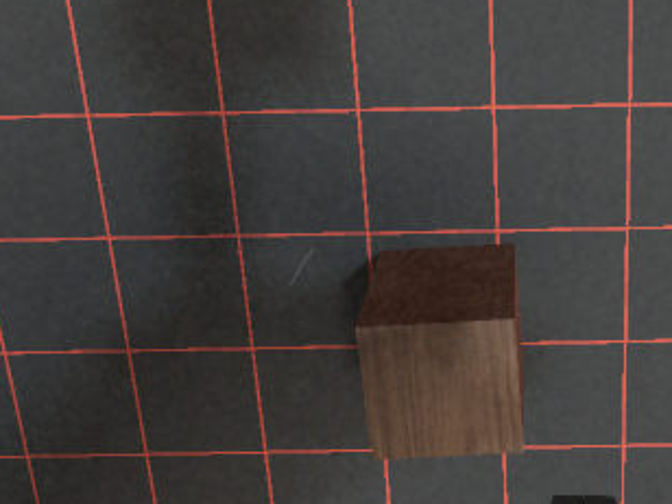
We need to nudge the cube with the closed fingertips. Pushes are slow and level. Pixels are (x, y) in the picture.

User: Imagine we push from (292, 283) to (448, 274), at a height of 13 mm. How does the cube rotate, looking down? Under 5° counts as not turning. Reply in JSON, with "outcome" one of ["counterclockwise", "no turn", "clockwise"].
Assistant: {"outcome": "clockwise"}
